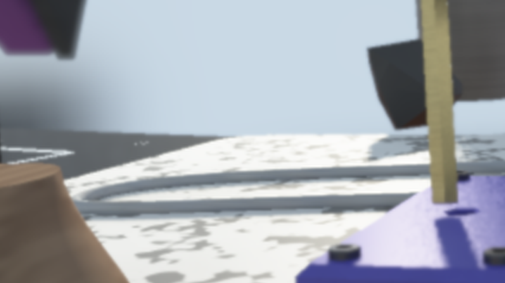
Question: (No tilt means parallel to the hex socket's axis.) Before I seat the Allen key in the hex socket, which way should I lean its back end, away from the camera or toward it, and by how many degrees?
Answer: Toward the camera, by 8 degrees.

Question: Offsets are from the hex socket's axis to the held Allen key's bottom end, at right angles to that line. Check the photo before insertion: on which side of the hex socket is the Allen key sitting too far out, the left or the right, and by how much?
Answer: The left, 2.7 mm

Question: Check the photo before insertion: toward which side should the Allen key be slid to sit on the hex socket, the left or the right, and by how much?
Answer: The right, 2.7 mm

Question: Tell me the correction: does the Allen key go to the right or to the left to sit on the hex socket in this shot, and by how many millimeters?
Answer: To the right, 2.7 millimeters
